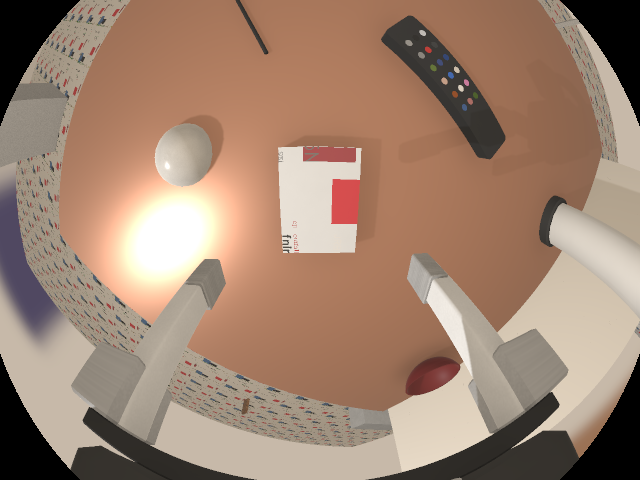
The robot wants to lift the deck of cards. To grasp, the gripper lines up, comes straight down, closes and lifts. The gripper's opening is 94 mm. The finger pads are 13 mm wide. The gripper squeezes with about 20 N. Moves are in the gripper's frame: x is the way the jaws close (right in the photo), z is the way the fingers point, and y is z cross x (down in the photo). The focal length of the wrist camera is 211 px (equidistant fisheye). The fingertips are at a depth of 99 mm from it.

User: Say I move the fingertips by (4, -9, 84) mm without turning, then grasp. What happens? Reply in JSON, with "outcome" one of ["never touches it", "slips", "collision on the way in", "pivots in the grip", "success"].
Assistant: {"outcome": "never touches it"}

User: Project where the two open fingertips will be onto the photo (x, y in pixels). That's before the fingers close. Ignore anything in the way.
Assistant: (263, 209) and (375, 206)

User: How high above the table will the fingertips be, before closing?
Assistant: 25 mm

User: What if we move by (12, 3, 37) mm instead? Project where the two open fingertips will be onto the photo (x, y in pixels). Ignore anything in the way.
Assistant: (262, 245) and (402, 241)

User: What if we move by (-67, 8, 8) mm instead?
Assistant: (146, 272) and (278, 276)

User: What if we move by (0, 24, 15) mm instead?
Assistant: (240, 291) and (392, 287)

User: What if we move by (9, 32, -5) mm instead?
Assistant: (249, 324) and (414, 316)
